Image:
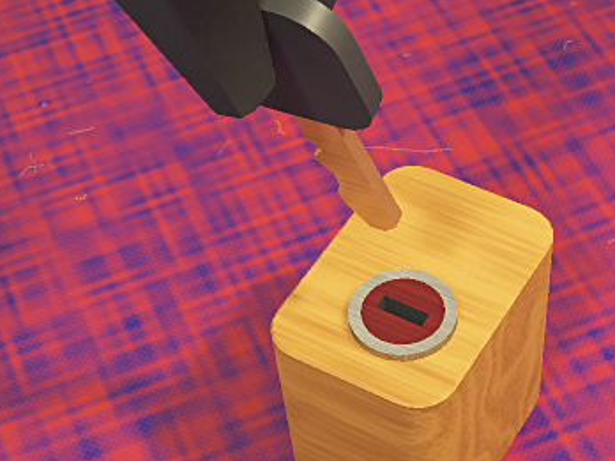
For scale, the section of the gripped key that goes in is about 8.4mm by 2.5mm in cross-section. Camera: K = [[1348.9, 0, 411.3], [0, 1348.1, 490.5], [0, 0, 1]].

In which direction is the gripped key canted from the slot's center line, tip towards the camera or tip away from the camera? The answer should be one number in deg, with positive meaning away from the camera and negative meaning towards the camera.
13

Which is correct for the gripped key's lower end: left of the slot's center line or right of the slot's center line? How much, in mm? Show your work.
Tip at (381, 222), slot at (402, 311)
Gap along the axis ≈ 22.5 mm
Pushed straight in, it lands at (387, 313)
Its miss has a component of 15.1 px left
Scale that way ≈ 5.88 px/mm
Offset = 15.1 / 5.88 = 2.6 mm
So: left, 2.6 mm

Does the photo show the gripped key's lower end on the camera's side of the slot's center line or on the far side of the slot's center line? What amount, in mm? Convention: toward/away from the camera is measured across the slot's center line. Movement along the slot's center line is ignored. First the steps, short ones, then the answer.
Tip at (381, 222), slot at (402, 311)
Gap along the axis ≈ 22.5 mm
Pushed straight in, it lands at (387, 313)
Its miss has a component of 1.8 px towards the camera
Scale that way ≈ 4.61 px/mm
Offset = 1.8 / 4.61 = 0.4 mm
So: camera's side, 0.4 mm

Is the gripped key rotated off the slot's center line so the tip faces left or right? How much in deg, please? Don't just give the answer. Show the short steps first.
Tip at (381, 222)
30 mm back along its center line: (316, 117)
If it were straight, that would be at (371, 71)
The difference has a component of 57.0 px left
At about 7.35 px/mm, that's 57.0 / 7.35 = 7.8 mm
Its top leans asin(7.8 / 30) = 15° that way, so its tip points right
So: right, 15 degrees
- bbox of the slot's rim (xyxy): [376, 295, 429, 326]
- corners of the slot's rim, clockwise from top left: (384, 295), (429, 314), (421, 326), (376, 307)
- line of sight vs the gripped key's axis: 33 degrees
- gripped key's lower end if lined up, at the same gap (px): (397, 219)
